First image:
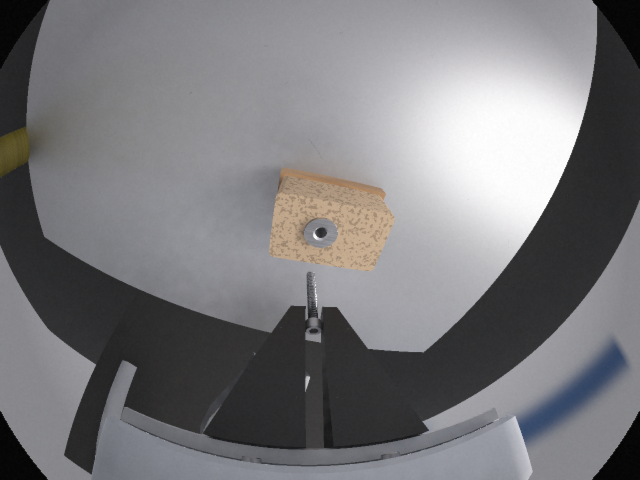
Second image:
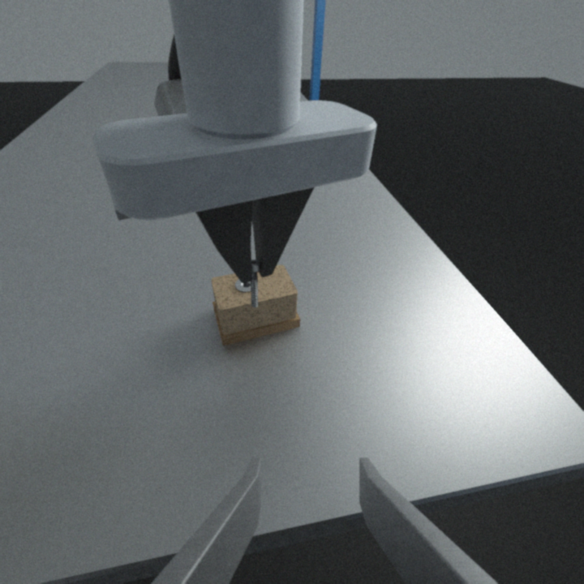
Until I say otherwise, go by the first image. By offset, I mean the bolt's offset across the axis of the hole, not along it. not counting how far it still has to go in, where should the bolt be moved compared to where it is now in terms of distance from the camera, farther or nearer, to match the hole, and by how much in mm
nearer, 26 mm
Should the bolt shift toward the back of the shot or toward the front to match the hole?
Toward the front
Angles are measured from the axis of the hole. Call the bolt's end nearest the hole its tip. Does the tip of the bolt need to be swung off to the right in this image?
Yes.
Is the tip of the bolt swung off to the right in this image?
No.
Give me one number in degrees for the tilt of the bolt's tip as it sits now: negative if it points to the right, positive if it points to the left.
+2°
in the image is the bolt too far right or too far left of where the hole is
too far left
